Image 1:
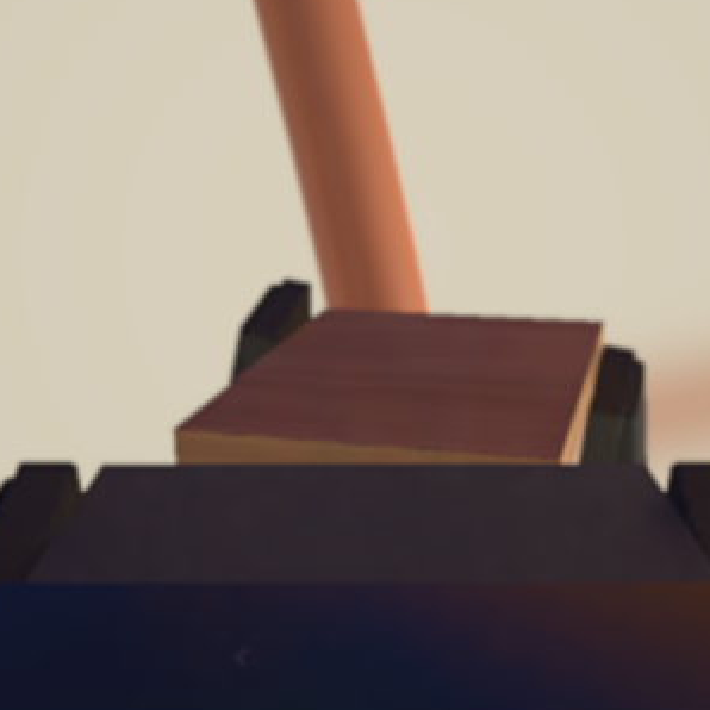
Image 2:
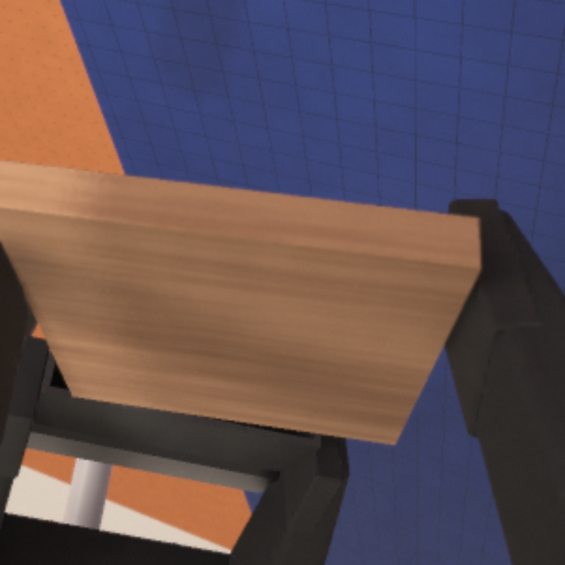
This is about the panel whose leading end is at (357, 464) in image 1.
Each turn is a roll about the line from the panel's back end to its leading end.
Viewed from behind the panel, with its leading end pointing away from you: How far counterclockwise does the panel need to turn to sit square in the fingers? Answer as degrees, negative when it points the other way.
9.4
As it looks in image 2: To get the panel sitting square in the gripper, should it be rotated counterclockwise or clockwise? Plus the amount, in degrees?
counterclockwise, 9.4°
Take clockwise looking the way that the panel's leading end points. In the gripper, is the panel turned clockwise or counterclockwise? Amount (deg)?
clockwise, 9.4°
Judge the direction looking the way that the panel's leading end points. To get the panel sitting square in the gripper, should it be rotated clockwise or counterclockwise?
counterclockwise
